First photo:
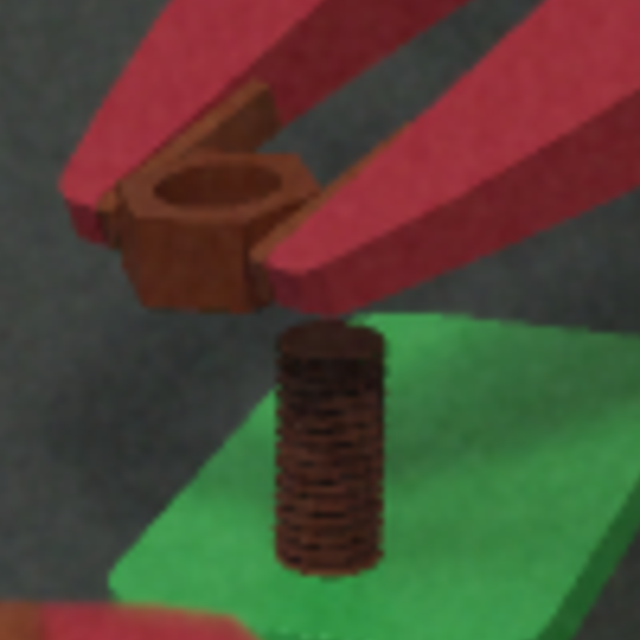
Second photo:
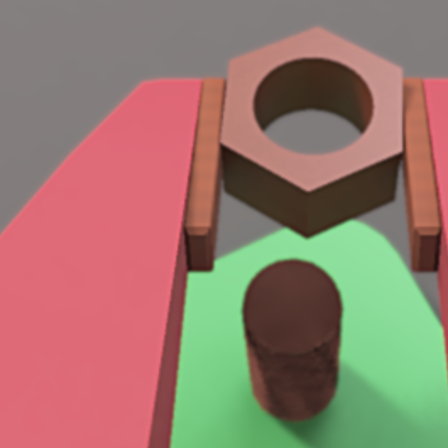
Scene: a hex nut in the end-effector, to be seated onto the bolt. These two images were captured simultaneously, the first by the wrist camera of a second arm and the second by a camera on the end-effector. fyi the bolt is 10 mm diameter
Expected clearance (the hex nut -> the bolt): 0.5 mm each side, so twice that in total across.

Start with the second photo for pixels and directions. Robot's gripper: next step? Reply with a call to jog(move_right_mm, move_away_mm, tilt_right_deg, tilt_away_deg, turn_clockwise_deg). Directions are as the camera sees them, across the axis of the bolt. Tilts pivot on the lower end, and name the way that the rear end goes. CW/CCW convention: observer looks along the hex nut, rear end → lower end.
jog(-2.1, -11.4, -1, -5, 0)
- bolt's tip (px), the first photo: (331, 337)
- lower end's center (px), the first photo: (224, 277)
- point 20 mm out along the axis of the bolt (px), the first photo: (335, 121)
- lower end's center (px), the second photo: (311, 157)
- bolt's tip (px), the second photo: (291, 303)
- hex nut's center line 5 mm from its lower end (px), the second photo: (312, 126)
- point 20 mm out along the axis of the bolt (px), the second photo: (288, 208)
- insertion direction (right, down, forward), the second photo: [0.00, 0.58, 0.82]
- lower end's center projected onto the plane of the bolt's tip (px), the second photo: (311, 195)
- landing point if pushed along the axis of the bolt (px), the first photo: (223, 364)
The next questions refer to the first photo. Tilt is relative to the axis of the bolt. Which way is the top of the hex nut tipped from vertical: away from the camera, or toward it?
toward
